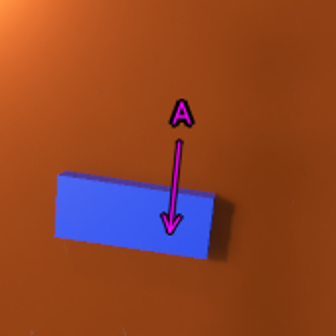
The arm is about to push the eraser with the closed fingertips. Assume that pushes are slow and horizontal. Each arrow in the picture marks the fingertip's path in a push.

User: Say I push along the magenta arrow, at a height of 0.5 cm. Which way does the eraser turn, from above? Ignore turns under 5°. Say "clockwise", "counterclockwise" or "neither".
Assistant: clockwise
